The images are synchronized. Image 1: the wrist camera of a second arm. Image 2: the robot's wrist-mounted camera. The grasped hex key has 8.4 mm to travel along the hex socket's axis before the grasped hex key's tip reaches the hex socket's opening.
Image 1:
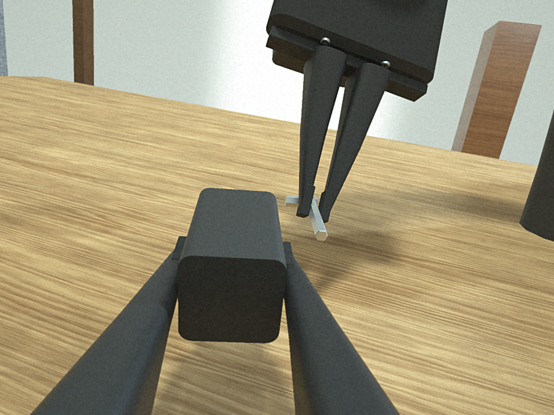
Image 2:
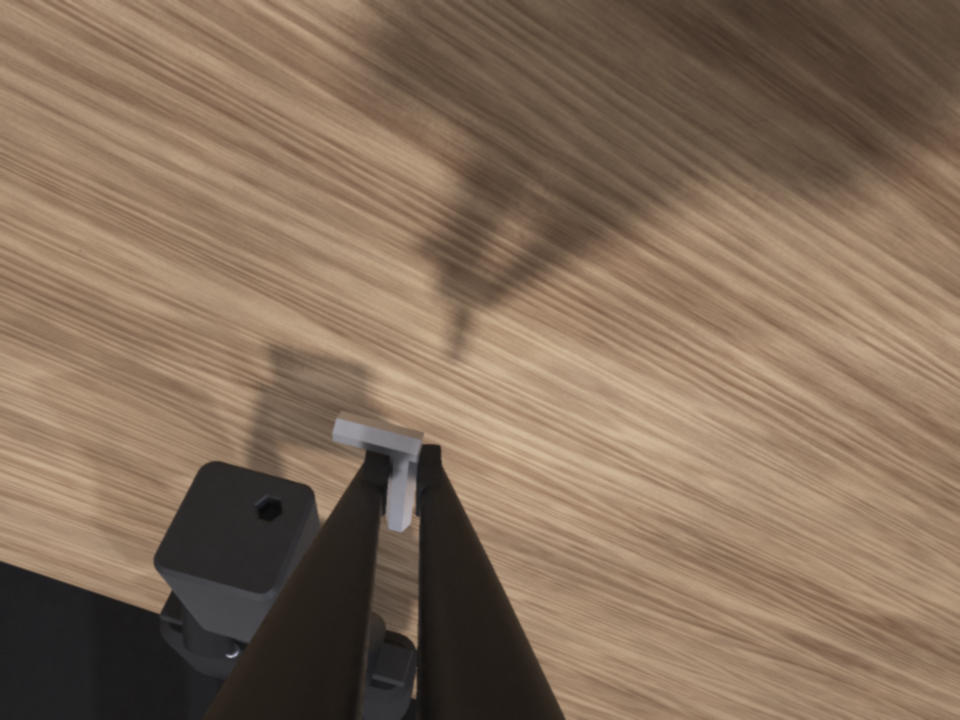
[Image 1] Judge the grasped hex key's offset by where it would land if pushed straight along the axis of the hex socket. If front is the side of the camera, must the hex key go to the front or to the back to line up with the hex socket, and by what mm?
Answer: To the front, 9.9 mm.
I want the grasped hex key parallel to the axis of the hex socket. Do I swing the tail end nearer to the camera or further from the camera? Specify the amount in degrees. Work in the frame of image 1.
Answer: nearer, 1°
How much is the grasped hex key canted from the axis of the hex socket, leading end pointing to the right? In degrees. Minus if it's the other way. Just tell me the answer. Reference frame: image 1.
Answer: -1
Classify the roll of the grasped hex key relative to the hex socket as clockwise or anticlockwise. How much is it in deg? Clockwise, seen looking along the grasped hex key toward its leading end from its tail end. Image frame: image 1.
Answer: anticlockwise, 1°
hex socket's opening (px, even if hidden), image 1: (249, 236)
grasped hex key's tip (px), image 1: (321, 236)
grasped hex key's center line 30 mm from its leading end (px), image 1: (312, 208)
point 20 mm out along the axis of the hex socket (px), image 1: (249, 215)
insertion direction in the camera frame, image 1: [0.06, 0.41, -0.91]
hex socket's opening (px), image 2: (269, 508)
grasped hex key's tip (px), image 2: (398, 521)
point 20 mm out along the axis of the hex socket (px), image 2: (257, 472)
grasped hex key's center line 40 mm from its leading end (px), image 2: (405, 437)
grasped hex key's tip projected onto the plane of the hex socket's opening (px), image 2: (397, 534)
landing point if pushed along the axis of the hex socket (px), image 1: (324, 245)
